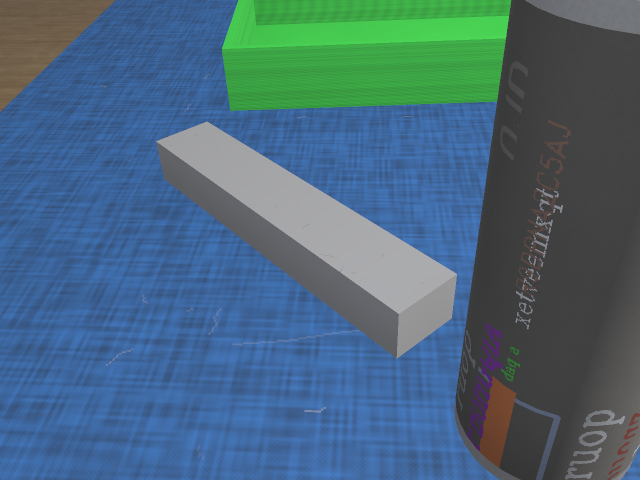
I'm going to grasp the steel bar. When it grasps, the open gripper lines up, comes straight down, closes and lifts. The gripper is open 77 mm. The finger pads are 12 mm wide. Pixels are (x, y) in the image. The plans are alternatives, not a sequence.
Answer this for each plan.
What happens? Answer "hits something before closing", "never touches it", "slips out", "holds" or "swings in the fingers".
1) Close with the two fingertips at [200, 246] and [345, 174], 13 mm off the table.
holds
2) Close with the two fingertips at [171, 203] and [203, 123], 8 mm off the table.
slips out
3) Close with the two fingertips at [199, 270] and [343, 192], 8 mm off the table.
holds
